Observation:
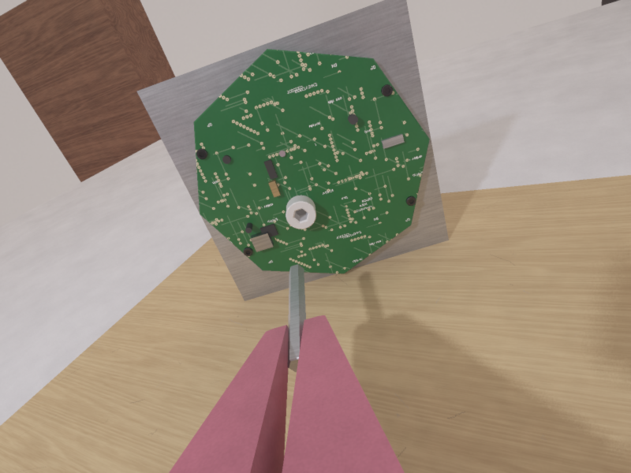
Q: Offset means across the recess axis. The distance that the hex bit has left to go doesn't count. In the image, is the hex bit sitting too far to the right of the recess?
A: No
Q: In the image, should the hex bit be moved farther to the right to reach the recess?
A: Yes
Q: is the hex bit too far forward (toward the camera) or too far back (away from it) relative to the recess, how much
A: too far back, 10.4 mm
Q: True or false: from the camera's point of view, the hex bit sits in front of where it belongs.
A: False
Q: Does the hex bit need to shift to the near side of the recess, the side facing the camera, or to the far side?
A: near
